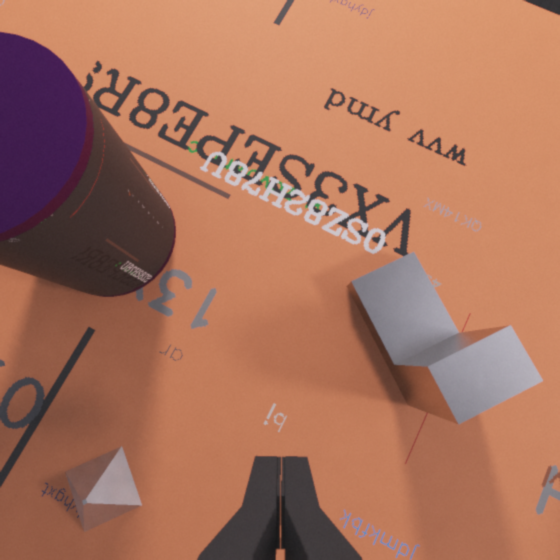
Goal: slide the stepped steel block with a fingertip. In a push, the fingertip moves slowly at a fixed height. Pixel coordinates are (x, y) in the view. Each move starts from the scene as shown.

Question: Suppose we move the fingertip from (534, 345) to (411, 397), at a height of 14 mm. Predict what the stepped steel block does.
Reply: It slides, and turns clockwise by about 70° (seen from above).

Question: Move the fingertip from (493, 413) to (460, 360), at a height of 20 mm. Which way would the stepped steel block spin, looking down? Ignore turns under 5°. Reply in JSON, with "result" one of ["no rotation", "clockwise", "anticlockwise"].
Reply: {"result": "anticlockwise"}

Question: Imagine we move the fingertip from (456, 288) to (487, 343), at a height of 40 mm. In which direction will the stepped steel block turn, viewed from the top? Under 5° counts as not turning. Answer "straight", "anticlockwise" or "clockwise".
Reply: clockwise
